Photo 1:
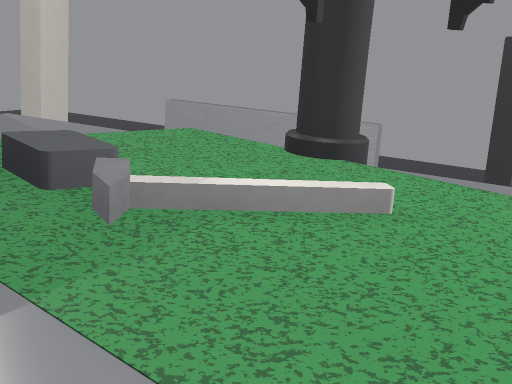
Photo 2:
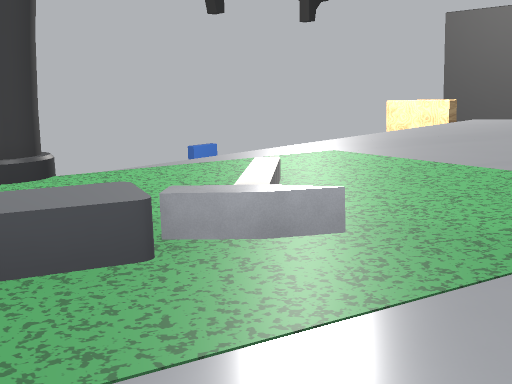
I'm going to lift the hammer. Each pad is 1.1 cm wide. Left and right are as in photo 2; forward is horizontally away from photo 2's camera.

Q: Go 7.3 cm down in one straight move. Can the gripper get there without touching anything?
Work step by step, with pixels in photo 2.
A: Path of the gripper's tip: (265, 17) to (267, 113)
Height above the table: 12.7 cm to 5.4 cm
Nothing is in the way.
Answer: Yes
